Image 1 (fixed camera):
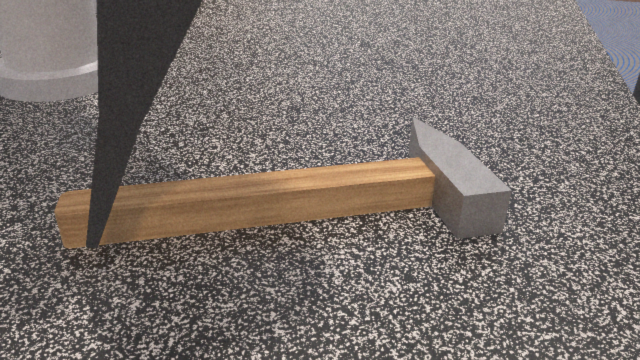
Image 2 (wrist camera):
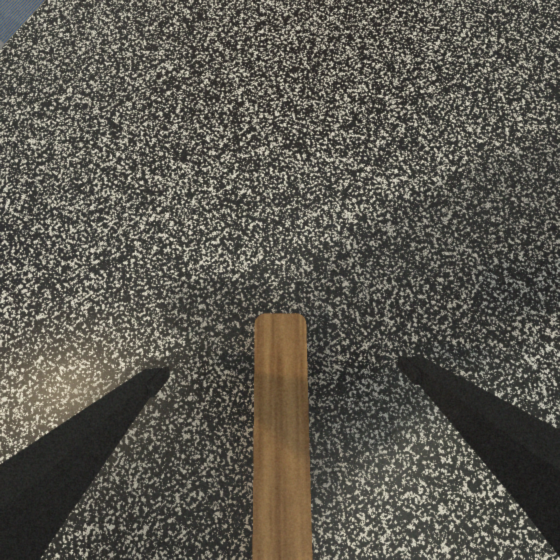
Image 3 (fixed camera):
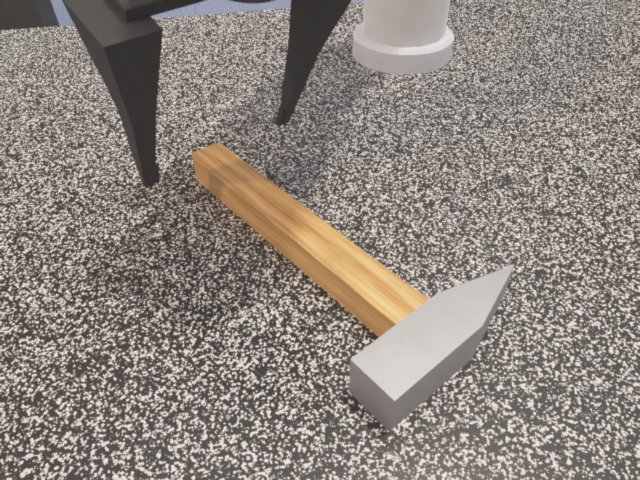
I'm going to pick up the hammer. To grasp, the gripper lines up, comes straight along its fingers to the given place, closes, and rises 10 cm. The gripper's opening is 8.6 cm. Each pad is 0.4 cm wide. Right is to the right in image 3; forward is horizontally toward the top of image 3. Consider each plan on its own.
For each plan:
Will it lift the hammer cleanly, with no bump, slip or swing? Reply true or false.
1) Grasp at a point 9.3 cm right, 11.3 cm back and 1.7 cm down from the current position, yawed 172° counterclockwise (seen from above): true
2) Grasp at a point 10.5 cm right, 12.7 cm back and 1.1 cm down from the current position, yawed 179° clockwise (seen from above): true
